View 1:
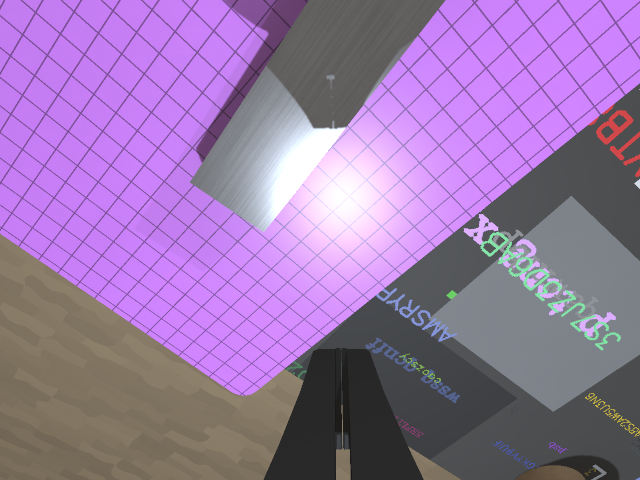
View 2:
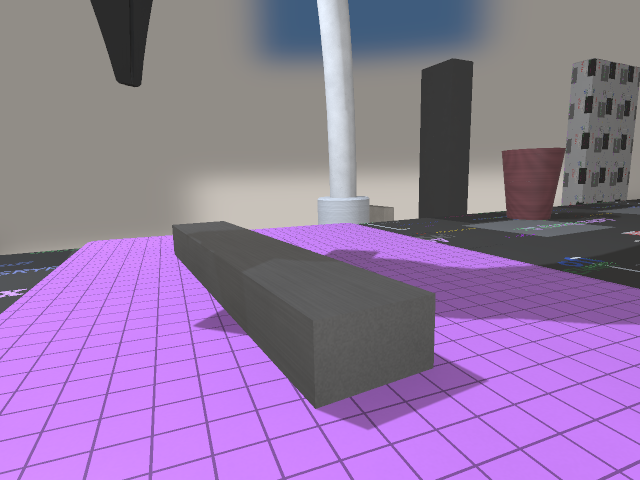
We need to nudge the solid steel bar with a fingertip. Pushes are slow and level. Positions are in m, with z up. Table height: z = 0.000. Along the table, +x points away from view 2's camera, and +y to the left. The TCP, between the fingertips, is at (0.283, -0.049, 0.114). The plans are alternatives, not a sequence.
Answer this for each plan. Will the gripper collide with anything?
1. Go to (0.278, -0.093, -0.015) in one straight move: Yes.
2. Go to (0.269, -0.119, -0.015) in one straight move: Yes.
